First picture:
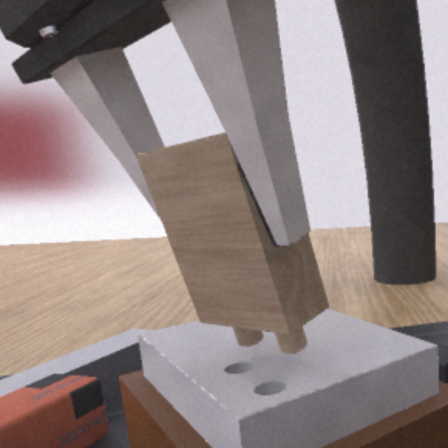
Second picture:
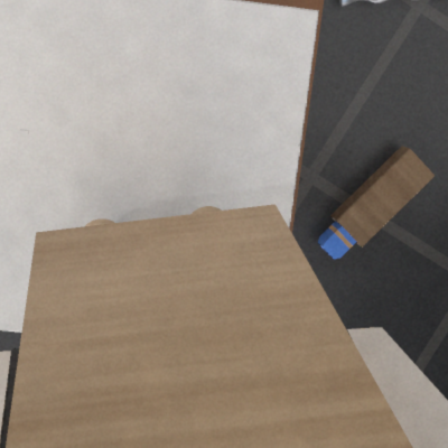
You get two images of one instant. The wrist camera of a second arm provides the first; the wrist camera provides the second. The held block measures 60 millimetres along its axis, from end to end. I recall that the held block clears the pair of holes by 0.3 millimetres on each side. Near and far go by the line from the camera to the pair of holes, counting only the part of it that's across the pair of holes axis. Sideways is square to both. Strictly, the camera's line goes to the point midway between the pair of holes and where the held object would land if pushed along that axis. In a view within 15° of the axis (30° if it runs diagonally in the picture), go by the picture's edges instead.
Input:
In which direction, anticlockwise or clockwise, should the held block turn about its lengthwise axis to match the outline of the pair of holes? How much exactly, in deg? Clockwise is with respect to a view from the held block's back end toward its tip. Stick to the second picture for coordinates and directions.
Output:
clockwise, 15°
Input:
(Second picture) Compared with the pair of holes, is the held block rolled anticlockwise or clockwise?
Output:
anticlockwise
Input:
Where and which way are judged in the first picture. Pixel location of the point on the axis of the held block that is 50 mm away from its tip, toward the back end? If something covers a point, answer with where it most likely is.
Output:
(216, 178)
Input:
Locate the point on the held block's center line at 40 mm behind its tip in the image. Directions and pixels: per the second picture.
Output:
(186, 400)
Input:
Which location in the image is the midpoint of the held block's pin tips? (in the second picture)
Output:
(154, 230)
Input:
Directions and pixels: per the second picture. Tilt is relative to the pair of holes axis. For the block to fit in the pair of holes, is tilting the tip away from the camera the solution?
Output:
Yes
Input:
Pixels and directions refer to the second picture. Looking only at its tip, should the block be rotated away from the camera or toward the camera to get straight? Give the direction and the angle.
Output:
Away from the camera, 10°
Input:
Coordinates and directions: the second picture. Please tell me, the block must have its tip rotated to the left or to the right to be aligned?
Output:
To the left.
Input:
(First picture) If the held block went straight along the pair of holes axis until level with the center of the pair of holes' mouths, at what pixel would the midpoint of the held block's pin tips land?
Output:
(273, 360)
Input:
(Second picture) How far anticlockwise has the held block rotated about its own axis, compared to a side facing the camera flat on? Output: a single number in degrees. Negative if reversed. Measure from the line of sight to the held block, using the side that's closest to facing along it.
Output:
-4
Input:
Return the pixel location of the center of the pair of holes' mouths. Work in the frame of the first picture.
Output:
(254, 377)
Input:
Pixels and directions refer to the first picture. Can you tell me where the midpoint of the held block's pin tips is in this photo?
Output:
(272, 344)
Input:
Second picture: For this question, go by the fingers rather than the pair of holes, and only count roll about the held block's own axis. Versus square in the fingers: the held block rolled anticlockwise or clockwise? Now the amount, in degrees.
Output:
anticlockwise, 3°
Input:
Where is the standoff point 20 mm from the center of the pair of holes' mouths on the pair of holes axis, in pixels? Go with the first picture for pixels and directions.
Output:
(246, 307)
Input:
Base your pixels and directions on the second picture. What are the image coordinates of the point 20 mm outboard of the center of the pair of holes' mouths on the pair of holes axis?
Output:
(206, 327)
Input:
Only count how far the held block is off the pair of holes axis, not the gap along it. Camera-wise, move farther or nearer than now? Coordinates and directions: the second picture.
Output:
Farther
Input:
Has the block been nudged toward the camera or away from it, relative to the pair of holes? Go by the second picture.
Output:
Toward it
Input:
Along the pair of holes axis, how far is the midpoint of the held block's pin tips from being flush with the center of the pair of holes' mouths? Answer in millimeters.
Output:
4.9 mm
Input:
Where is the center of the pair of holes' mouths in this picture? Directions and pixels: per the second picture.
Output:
(182, 279)
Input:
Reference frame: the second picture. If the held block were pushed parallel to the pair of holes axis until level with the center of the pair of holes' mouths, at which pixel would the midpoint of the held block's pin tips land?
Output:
(150, 222)
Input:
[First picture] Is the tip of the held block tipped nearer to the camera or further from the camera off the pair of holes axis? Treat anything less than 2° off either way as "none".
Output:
further
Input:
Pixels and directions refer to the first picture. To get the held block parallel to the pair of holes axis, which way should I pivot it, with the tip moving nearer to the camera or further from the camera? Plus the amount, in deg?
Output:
nearer, 4°
